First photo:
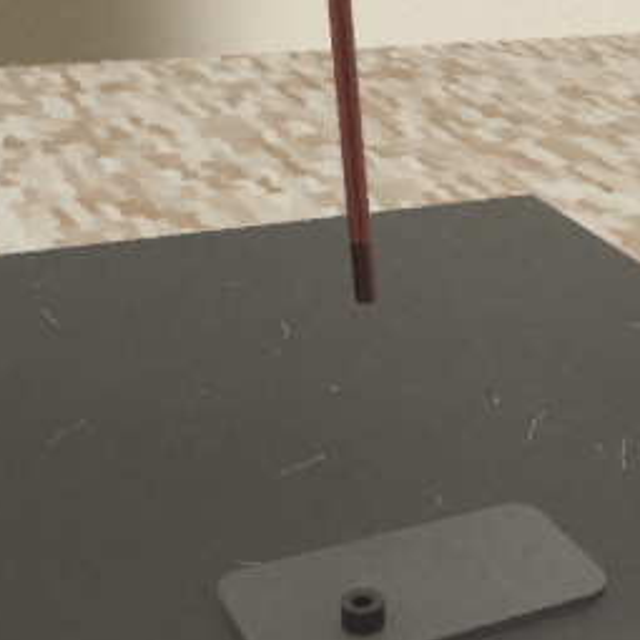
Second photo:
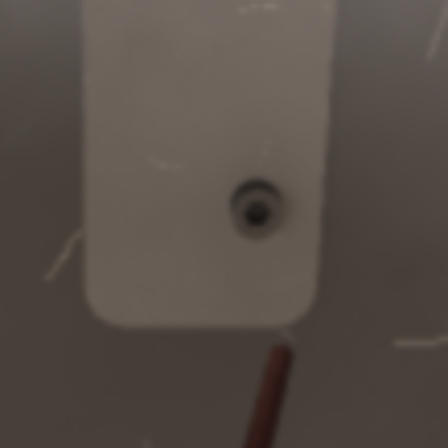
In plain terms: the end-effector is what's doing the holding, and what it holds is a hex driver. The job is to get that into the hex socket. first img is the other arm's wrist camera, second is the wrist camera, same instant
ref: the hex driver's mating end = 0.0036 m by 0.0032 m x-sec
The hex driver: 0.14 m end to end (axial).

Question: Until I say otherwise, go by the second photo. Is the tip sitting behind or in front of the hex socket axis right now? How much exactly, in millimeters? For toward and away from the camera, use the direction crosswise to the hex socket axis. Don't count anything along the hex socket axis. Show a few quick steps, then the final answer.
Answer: The second photo: tip at (281, 354), hex socket at (257, 215)
The first photo: tip at (366, 301), hex socket at (362, 600)
Let g be the gap along the axis, d the offset away from the second photo's camera, and s the offset to the right in the second photo
s ≈ 0.4 mm
In the second photo it looks 18.6 mm out along the axis: 0.36 g + 0.93 d = 18.6
In the first photo it looks 50.3 mm out along the axis: 0.82 g - 0.31 d - 0.49 s = 50.3
Solving: g = 60.3 mm, d = -3.3 mm
Answer: in front, 3.3 mm
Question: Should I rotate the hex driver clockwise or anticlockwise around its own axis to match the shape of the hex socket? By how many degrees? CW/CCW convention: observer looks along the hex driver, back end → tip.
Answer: Unclear from this view: somewhere between 19 degrees clockwise and 25 degrees anticlockwise. I'd look again from closer, or from another side.
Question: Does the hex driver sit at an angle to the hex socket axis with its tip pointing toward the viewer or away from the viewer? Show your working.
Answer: Tip at (281, 354)
20 mm back along its center line: (265, 418)
If it were straight, that would be at (291, 421)
The difference has a component of 6.2 px toward the viewer
At about 7.07 px/mm, that's 6.2 / 7.07 = 0.9 mm
Its back end leans asin(0.9 / 20) = 3° that way, so its tip points away from the viewer
Answer: away
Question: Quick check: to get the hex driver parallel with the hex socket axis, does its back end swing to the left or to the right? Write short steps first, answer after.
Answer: Tip at (281, 354)
20 mm back along its center line: (265, 418)
If it were straight, that would be at (291, 421)
The difference has a component of 25.7 px to the left
At about 7.9 px/mm, that's 25.7 / 7.9 = 3.3 mm
Its back end leans asin(3.3 / 20) = 9° that way, so its tip points to the right
Answer: right
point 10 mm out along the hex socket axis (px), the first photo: (360, 557)
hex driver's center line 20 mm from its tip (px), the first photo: (355, 178)
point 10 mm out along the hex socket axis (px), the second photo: (260, 238)
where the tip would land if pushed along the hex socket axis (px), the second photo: (257, 196)
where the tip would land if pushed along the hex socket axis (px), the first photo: (377, 596)
